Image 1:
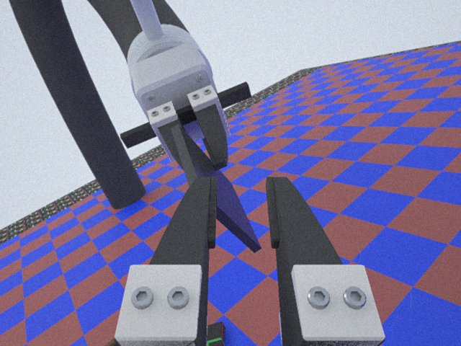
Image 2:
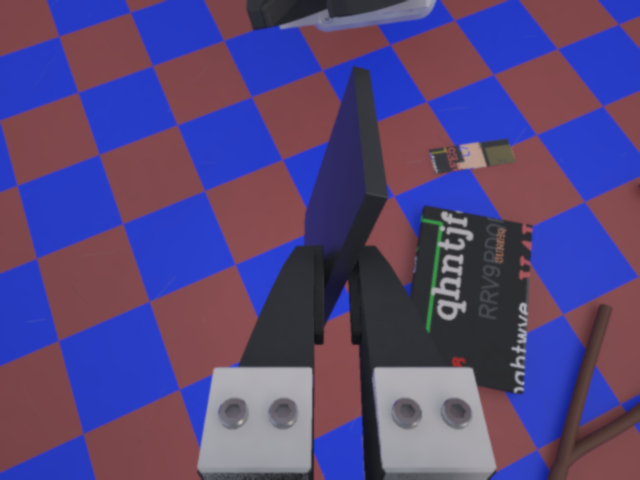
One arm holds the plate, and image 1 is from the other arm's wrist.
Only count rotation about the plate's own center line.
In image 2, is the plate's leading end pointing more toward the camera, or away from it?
away
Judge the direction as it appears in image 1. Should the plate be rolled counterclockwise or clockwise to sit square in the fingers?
clockwise
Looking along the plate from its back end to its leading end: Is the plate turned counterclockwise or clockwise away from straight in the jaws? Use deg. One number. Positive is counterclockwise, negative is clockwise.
-14
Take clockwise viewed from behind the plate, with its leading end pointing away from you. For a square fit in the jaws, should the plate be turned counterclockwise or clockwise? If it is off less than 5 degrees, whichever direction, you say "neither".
counterclockwise
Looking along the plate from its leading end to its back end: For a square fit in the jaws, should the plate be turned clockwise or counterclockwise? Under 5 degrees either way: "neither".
clockwise
